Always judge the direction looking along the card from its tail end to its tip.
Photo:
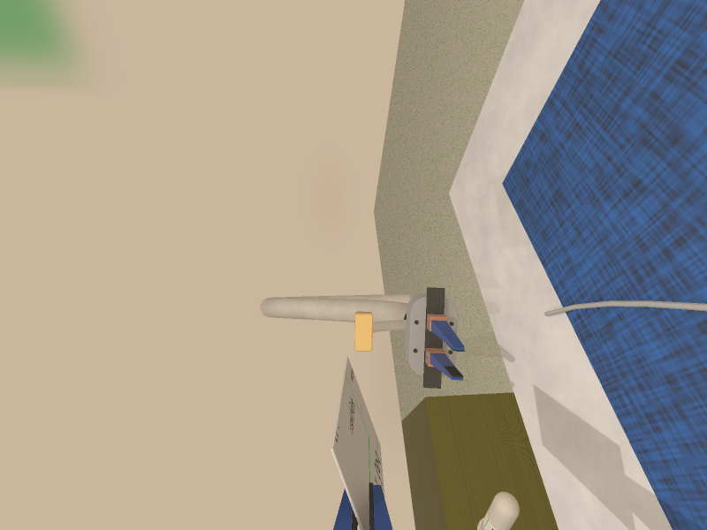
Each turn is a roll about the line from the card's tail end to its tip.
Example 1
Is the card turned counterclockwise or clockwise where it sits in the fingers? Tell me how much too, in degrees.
Counterclockwise, 19 degrees
